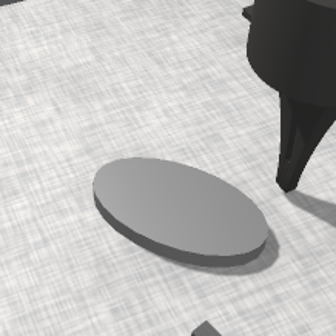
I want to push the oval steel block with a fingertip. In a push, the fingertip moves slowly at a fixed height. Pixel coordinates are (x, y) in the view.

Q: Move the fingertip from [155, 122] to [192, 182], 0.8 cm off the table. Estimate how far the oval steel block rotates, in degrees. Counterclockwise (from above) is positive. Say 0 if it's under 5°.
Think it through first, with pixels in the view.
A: In the view, it goes mostly down.
The center of mass is at [177, 209].
The push's line passes right of the center of mass.
Pushing down, right of the center of mass, turns it clockwise.
Answer: -14
